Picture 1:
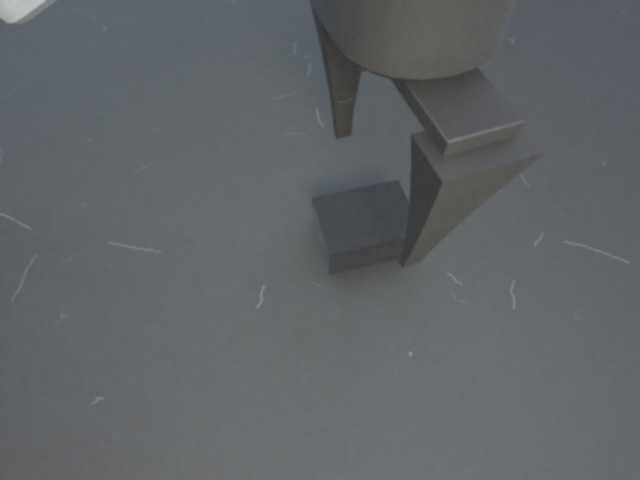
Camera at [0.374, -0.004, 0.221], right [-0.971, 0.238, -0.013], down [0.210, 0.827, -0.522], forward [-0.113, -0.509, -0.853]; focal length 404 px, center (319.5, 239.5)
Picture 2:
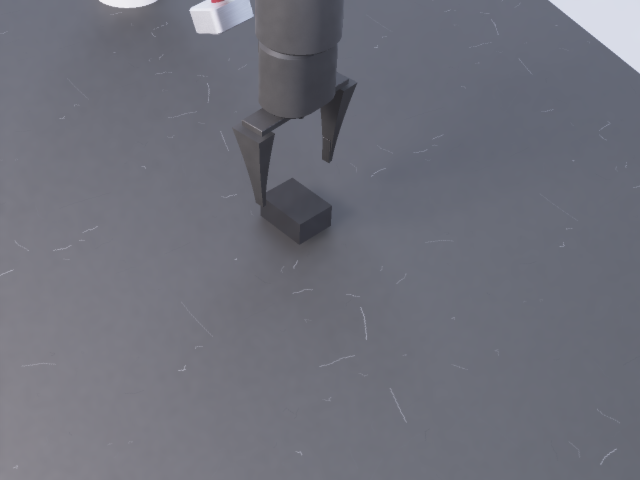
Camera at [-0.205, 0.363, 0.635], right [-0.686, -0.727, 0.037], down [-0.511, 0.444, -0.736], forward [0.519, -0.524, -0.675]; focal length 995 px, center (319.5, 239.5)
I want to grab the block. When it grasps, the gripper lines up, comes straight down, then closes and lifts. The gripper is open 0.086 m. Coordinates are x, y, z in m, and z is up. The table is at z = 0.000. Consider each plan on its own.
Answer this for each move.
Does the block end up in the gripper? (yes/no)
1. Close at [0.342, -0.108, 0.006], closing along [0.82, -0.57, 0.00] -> no
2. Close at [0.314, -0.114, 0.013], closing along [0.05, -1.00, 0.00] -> yes
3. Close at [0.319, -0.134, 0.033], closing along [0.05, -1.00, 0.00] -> no
